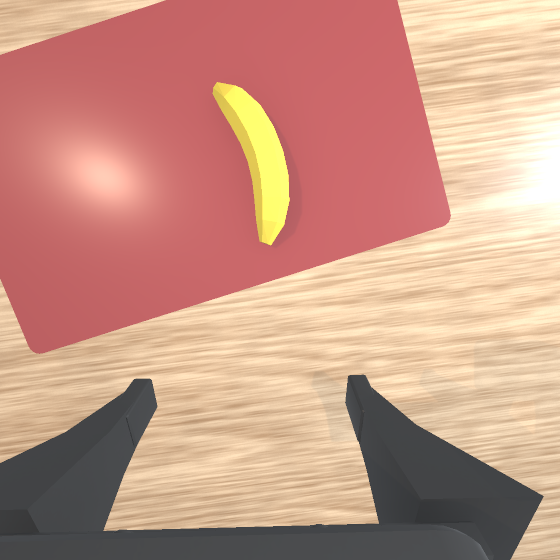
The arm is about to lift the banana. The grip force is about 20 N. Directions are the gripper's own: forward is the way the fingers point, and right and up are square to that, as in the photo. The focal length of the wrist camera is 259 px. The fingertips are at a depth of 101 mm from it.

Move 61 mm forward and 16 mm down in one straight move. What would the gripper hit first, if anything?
Nothing
